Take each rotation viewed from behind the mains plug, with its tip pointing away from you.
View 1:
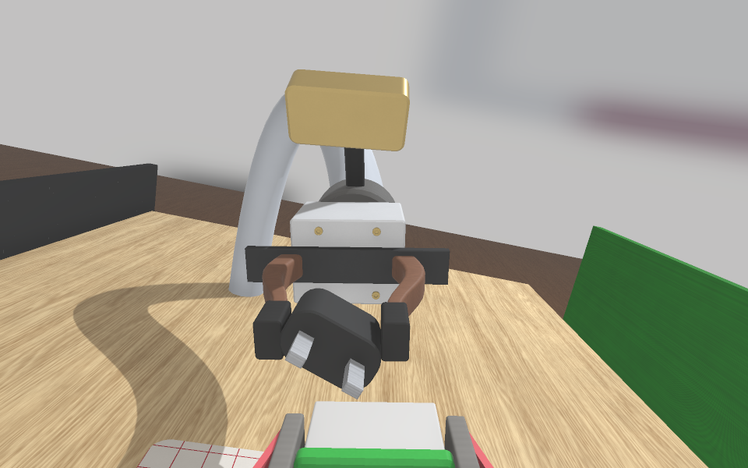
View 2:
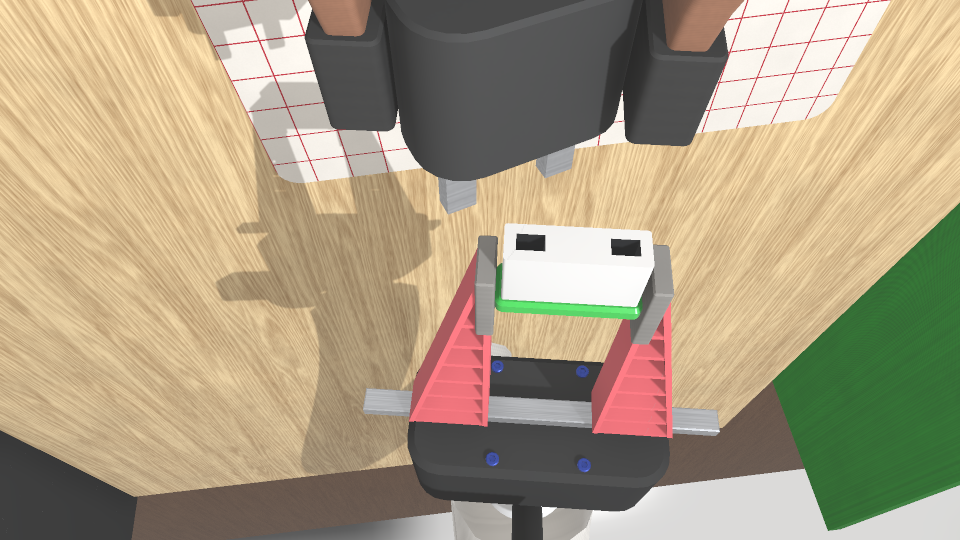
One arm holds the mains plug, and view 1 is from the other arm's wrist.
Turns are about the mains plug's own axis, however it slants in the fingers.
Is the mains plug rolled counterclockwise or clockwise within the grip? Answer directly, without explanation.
Counterclockwise
